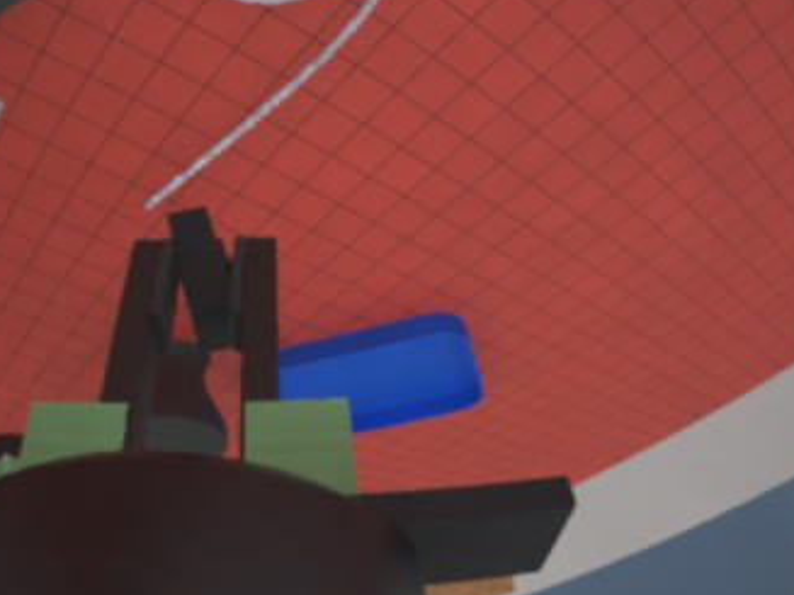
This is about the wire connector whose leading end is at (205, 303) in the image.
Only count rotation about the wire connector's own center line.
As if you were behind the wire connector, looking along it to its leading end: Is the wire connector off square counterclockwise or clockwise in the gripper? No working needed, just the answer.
counterclockwise
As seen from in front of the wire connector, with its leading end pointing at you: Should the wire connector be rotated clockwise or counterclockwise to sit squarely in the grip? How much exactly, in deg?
16° counterclockwise
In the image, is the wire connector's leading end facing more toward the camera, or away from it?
away
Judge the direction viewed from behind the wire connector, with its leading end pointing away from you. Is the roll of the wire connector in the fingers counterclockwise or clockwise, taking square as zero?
counterclockwise
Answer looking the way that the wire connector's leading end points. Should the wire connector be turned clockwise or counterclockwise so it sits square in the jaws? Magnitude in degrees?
16° clockwise
